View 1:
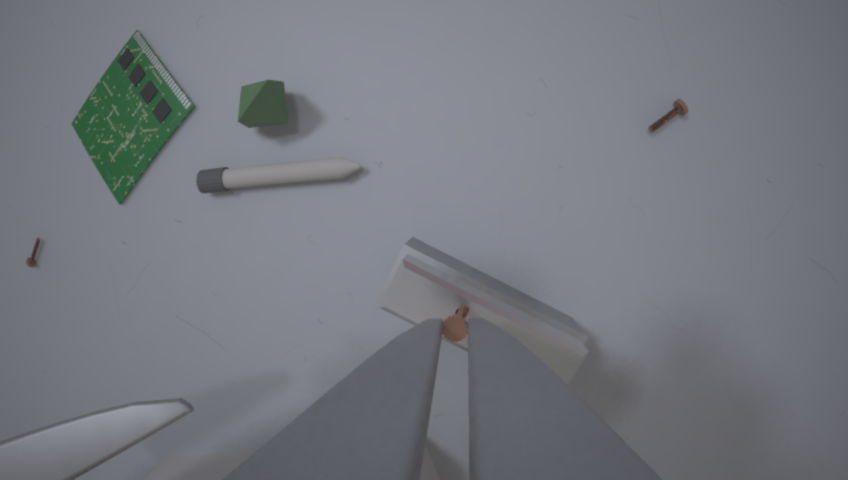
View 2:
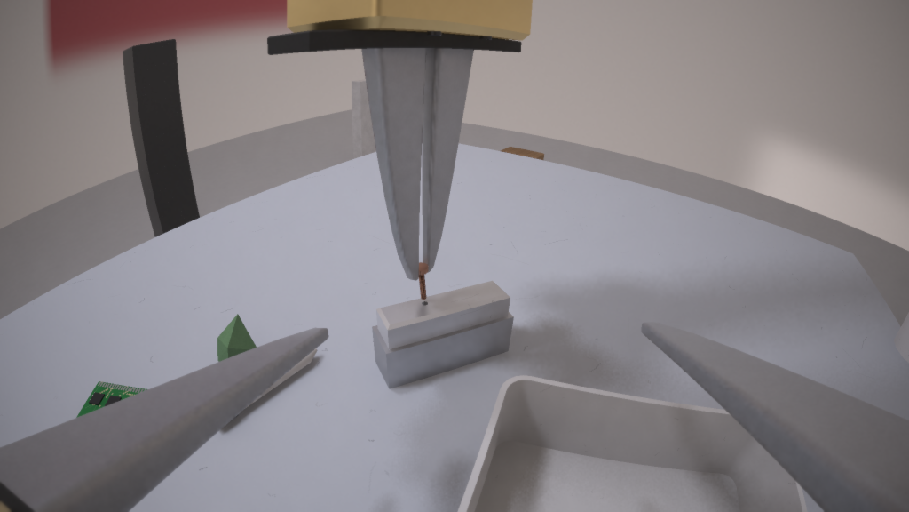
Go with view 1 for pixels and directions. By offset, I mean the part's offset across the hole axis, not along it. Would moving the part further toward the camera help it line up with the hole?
No
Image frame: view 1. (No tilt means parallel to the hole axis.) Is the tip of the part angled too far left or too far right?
Too far right
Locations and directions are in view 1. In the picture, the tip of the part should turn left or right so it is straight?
left
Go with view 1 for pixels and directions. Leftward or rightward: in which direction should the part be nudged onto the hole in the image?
Leftward
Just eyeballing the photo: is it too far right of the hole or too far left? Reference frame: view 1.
It's too far right.
